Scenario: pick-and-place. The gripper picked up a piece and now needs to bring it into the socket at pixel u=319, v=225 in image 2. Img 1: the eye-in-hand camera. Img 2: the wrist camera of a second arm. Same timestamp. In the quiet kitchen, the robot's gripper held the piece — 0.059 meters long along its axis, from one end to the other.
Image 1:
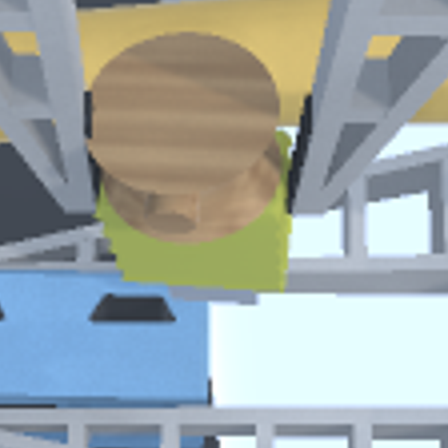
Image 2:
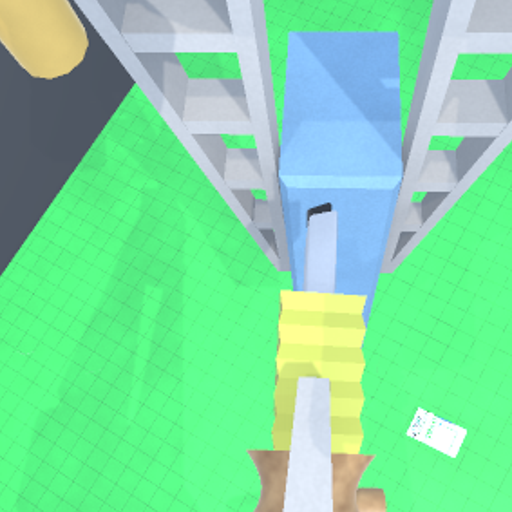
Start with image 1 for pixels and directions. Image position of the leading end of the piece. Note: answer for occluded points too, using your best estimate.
(216, 290)
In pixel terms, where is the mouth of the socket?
(132, 308)
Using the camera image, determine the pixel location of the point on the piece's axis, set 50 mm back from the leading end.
(186, 148)
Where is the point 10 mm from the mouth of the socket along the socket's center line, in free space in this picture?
(130, 289)
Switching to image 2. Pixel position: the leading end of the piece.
(320, 229)
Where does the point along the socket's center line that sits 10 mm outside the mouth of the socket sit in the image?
(317, 260)
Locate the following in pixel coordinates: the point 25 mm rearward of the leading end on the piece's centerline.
(314, 348)
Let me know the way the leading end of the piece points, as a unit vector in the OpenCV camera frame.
[0.05, -0.98, 0.19]
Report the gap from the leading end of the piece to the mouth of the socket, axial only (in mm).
12.1 mm
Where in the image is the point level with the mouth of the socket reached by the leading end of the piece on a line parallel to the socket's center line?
(321, 180)
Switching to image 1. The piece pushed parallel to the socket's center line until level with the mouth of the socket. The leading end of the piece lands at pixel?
(213, 313)
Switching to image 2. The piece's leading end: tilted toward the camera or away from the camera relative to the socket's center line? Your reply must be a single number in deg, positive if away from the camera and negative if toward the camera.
-7.1
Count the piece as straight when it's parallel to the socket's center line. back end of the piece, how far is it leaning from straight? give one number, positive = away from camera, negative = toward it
+7.1°
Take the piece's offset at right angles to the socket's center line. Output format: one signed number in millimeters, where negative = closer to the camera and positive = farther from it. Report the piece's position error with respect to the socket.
-15.9
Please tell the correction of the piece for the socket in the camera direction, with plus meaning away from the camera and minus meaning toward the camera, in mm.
+15.9 mm
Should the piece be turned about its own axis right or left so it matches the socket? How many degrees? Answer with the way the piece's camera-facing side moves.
Left, 6.2°
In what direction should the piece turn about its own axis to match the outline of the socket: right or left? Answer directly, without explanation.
Left
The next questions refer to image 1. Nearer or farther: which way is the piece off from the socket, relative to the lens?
Nearer
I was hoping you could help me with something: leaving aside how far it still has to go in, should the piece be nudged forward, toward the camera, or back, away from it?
back
